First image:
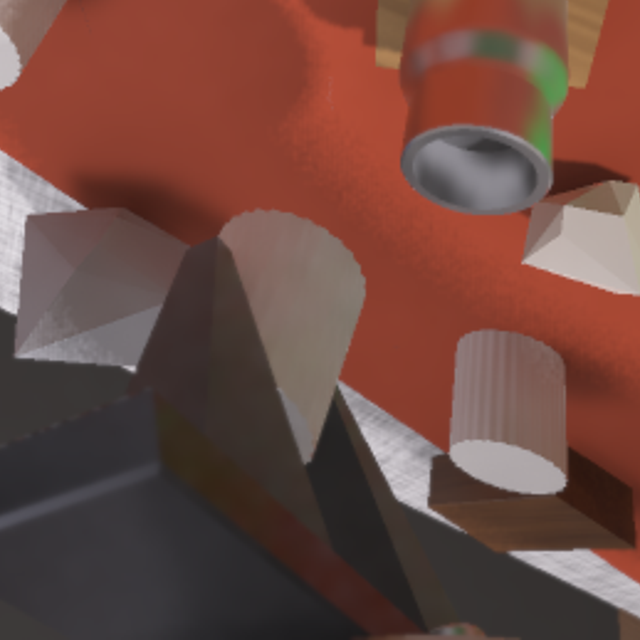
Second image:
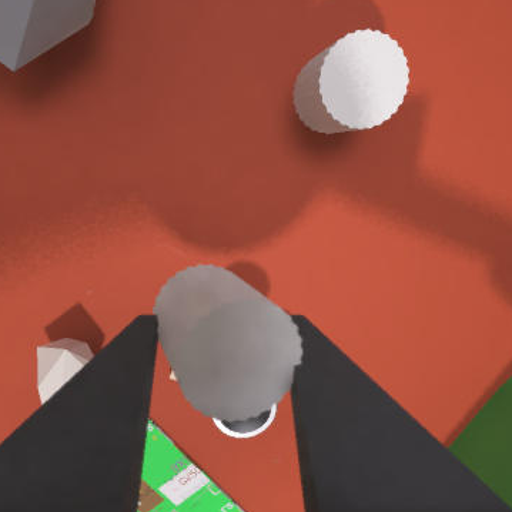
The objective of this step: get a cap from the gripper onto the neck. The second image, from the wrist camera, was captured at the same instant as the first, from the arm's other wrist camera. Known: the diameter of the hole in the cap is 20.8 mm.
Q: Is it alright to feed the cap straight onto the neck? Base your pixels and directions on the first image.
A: No. Tilt the cap's rear end 6.1 degrees to the right and 10.7 degrees away from the viewer, pivoting on its leading end. Shift the cap 23 mm to the right and 25 mm toward the viewer. Then push it straight on.

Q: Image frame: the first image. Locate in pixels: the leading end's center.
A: [288, 268]

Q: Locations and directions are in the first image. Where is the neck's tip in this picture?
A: [472, 173]

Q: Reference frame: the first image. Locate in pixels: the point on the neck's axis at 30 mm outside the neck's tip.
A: [458, 370]

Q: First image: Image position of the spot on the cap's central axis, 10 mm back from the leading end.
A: [269, 311]

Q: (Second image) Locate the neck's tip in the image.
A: [244, 409]

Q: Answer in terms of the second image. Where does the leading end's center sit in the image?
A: [202, 313]

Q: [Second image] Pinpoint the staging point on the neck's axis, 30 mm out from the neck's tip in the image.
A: [262, 484]

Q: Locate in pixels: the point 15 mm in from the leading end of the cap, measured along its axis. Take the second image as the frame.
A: [220, 334]

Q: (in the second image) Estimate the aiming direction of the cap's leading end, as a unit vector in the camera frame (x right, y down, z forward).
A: [-0.29, -0.25, 0.92]

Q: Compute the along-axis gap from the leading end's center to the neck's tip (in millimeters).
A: 7 mm

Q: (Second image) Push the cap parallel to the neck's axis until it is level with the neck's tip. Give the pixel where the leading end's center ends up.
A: [201, 304]

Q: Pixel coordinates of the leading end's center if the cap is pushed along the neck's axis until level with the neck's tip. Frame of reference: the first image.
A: [296, 234]
